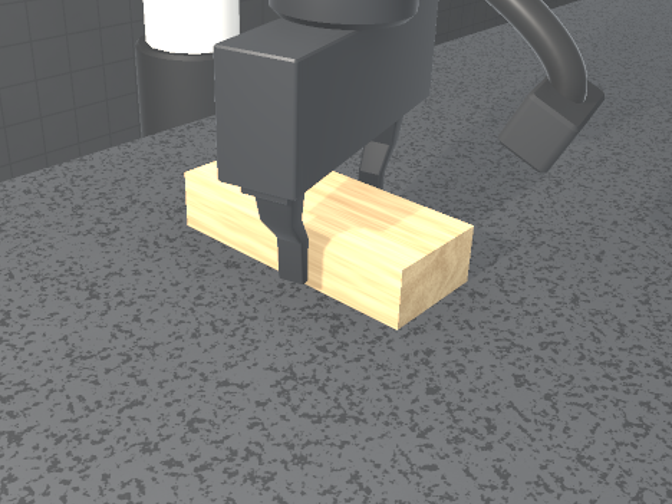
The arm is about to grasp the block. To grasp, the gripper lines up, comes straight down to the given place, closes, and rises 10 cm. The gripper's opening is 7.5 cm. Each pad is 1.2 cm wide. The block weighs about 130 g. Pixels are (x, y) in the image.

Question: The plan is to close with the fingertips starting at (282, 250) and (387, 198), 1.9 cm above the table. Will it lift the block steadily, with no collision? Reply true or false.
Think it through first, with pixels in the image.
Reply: Way in: clear.
The fingers overlap it by 1.0 cm from their tips.
Width at the pads: 5.3 cm
Once gripped, the pads press on it head-on.
Weight: about 130 g
Center of mass: (322, 225), 0.9 cm horizontally from the middle of where it's gripped
The pads can hold that.
Answer: true
